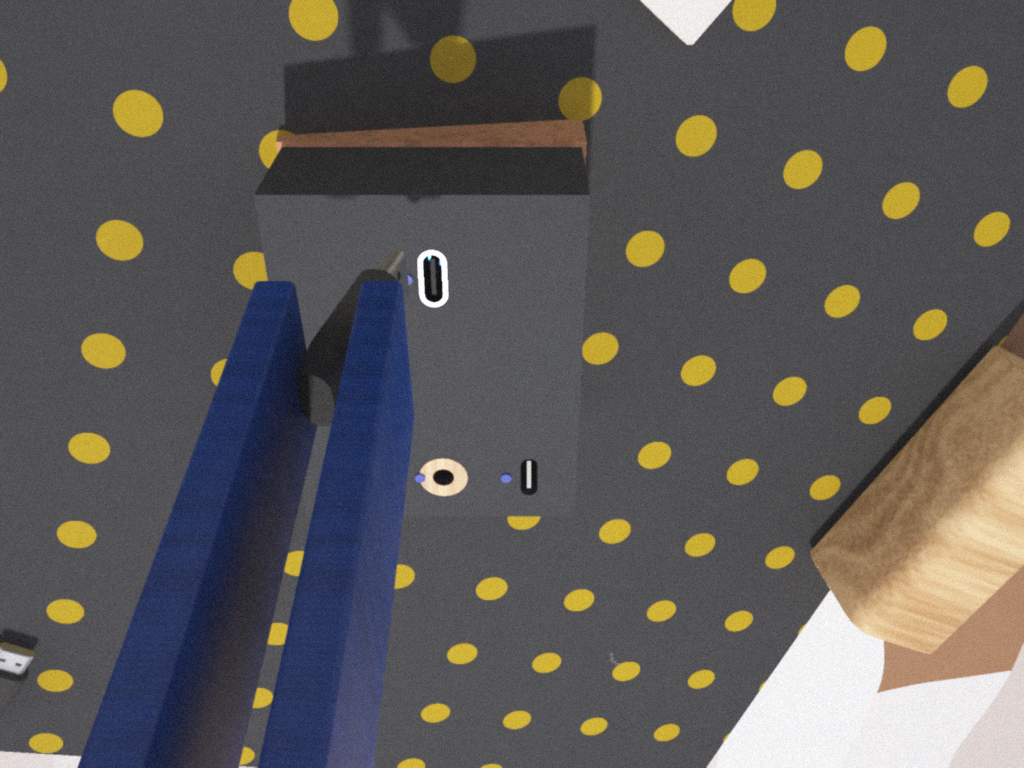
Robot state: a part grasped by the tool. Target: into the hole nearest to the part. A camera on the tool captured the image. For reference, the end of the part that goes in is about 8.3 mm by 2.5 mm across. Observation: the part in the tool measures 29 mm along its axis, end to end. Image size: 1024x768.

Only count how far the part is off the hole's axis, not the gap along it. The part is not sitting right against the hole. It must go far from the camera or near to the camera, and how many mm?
Far from the camera, by 8.6 mm.
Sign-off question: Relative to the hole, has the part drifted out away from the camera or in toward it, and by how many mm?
In toward the camera, 8.6 mm
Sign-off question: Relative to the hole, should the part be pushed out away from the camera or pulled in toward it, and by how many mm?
Out away from the camera, 8.6 mm
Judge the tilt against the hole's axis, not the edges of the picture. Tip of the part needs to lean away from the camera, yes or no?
Yes
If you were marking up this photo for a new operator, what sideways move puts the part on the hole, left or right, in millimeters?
Right, 5.2 mm
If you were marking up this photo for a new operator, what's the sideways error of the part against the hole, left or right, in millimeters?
Left, 5.2 mm
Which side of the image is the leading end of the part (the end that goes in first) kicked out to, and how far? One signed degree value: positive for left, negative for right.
-14°
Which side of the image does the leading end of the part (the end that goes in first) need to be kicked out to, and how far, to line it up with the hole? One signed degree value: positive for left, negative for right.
14°
